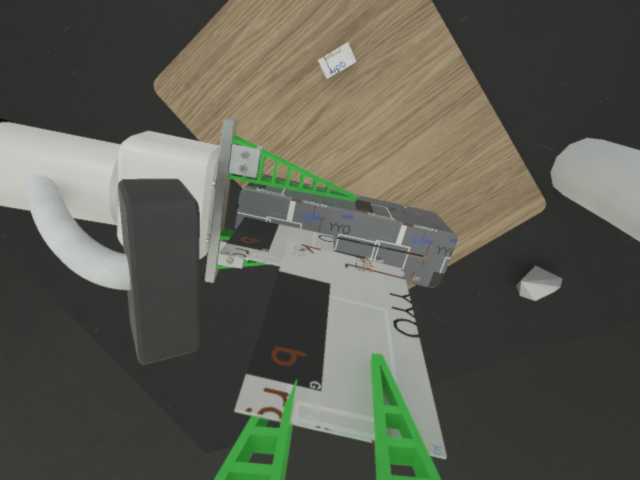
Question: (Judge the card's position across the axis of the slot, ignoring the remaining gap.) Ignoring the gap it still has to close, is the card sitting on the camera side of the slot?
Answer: Yes
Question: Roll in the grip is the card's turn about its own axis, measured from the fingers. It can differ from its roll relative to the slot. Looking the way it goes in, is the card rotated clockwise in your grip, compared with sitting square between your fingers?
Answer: Yes
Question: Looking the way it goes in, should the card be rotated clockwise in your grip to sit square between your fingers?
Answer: No
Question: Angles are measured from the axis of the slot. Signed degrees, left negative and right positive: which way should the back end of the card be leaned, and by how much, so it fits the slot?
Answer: +5°
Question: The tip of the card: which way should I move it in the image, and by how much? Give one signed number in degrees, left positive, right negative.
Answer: 5°
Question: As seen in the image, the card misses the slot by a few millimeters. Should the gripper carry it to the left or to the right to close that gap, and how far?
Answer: To the right, 18.5 mm
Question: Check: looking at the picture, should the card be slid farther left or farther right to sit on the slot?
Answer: Farther right
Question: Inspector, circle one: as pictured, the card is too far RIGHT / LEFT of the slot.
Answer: Left
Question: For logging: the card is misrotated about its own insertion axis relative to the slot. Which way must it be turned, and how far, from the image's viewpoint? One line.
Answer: counterclockwise 2 degrees
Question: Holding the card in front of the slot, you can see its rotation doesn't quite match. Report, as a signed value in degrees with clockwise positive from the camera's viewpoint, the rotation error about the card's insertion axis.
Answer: +2 degrees
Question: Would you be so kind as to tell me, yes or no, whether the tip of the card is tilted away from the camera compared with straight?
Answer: No
